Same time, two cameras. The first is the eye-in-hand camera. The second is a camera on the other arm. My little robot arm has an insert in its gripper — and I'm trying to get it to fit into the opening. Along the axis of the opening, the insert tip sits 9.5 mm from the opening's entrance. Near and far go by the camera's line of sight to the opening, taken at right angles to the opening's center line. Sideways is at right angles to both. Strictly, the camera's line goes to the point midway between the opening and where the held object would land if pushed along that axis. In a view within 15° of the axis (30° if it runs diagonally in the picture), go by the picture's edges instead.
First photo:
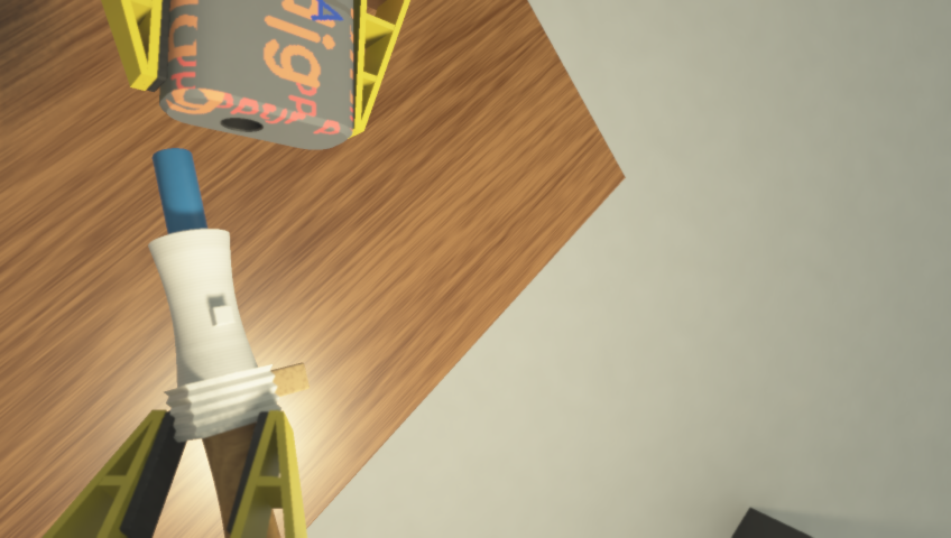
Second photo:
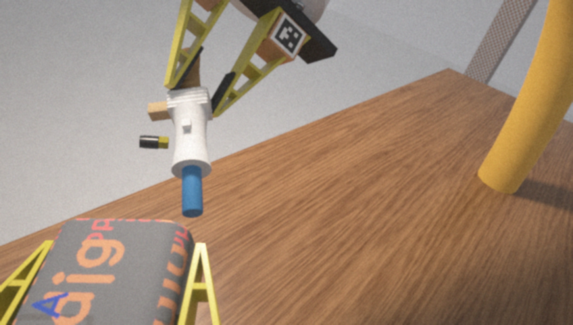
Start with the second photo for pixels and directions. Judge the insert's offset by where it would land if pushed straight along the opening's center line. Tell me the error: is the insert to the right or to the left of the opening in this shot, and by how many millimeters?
To the right, 13.2 millimeters

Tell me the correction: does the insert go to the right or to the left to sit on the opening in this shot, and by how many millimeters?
To the left, 13.2 millimeters

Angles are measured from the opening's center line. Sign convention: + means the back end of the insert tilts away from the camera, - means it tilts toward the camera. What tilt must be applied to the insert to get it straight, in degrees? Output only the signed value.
+5

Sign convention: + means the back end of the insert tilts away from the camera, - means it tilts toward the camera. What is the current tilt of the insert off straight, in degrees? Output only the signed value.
-5

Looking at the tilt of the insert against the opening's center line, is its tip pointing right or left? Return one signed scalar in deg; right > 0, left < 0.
12

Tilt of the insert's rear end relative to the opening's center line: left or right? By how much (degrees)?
12° left
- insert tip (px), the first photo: (172, 154)
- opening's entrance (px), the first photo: (242, 125)
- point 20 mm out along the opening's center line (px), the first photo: (240, 213)
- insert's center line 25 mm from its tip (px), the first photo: (197, 273)
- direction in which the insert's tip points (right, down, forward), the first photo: [-0.25, -0.96, 0.10]
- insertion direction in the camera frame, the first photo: [-0.02, -0.99, 0.11]
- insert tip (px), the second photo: (192, 213)
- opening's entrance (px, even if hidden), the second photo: (145, 236)
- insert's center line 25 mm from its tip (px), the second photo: (191, 155)
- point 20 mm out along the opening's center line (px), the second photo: (160, 188)
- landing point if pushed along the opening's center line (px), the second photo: (187, 237)
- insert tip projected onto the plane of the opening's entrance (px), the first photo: (173, 110)

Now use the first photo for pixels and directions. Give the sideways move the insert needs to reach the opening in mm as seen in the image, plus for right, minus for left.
+13.3 mm
